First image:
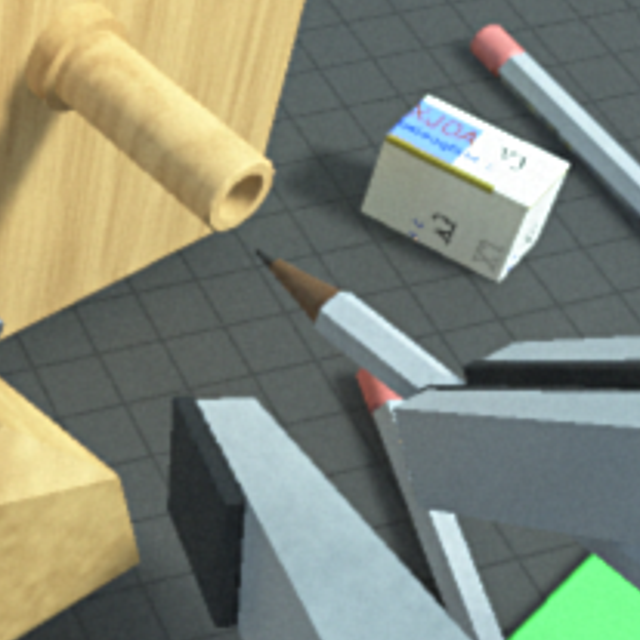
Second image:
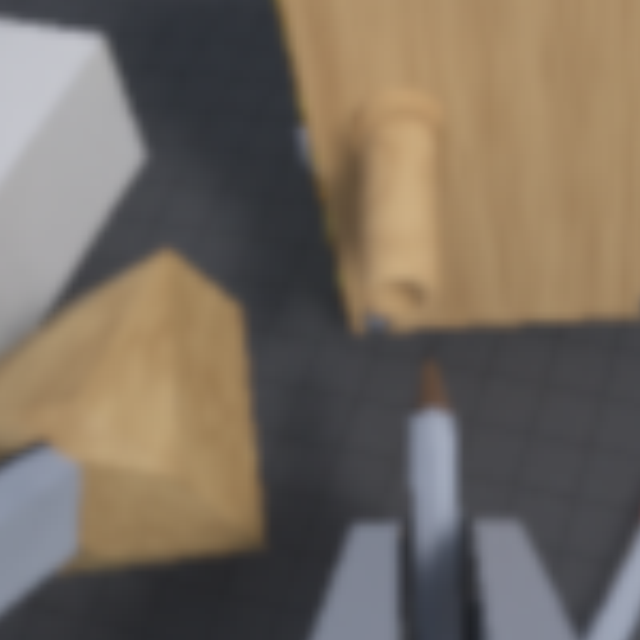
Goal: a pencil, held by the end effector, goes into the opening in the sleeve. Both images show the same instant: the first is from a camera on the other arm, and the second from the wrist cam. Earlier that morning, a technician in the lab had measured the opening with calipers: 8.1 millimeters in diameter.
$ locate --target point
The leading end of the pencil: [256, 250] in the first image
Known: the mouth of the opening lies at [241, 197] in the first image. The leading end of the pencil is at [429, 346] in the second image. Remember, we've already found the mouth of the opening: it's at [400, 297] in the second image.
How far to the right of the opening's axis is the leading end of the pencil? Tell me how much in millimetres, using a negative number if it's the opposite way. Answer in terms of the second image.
+4.6
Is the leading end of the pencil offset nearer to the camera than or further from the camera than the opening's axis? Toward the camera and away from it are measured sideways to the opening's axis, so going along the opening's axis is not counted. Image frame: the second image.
Further
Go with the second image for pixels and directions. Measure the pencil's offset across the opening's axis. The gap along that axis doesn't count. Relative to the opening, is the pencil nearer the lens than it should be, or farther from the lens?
Farther
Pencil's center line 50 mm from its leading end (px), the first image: [522, 462]
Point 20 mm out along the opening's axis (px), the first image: [341, 281]
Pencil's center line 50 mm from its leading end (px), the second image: [438, 620]
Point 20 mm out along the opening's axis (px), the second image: [401, 402]
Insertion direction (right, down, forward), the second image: [0.00, -0.90, 0.44]
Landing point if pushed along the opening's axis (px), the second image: [429, 335]
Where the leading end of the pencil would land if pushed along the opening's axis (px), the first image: [246, 241]
